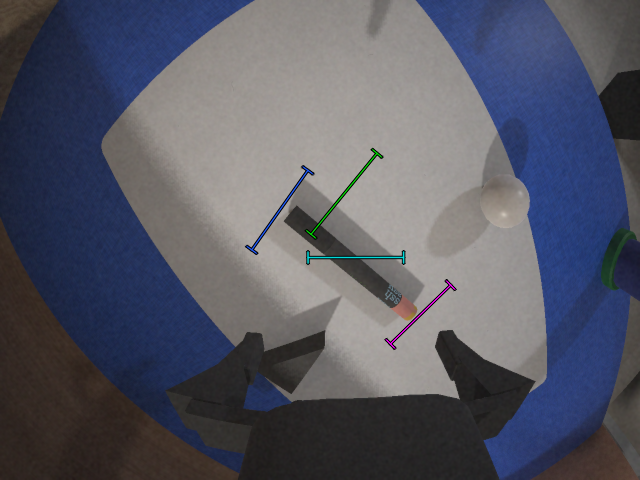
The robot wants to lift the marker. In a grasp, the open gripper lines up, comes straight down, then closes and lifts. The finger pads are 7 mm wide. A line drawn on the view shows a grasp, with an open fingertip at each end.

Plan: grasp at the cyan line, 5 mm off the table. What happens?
It's held firmly, and lifts cleanly.
